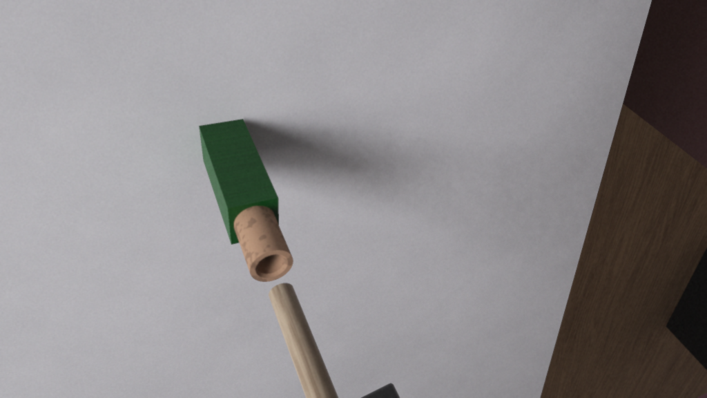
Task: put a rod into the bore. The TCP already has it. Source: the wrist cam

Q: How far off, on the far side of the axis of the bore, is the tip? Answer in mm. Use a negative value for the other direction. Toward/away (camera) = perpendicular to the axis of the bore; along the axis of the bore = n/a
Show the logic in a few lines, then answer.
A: Tip at (281, 291), bore at (271, 266)
Gap along the axis ≈ 9.7 mm
Pushed straight in, it lands at (270, 264)
Its miss has a component of 1.8 px closer to the camera
Scale that way ≈ 2.4 px/mm
Offset = 1.8 / 2.4 = 0.8 mm
So: -0.8

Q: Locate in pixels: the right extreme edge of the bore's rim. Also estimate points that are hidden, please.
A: (284, 261)

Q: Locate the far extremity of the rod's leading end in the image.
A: (283, 299)

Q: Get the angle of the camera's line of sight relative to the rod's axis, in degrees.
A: 52°

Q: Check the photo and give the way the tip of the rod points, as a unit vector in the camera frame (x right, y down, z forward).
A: [-0.37, -0.63, 0.68]

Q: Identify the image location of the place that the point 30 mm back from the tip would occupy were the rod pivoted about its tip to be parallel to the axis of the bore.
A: (320, 392)
